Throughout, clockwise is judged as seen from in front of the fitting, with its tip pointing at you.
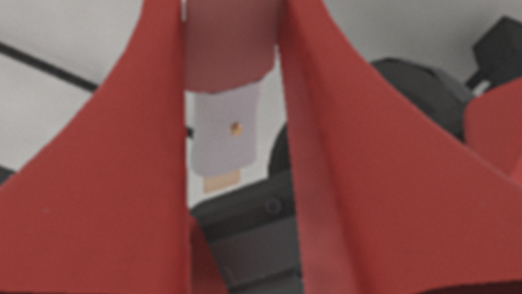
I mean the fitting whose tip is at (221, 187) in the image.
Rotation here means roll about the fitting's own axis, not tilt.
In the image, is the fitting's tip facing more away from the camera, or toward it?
away
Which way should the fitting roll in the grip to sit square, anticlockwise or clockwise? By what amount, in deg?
anticlockwise, 22.9 deg
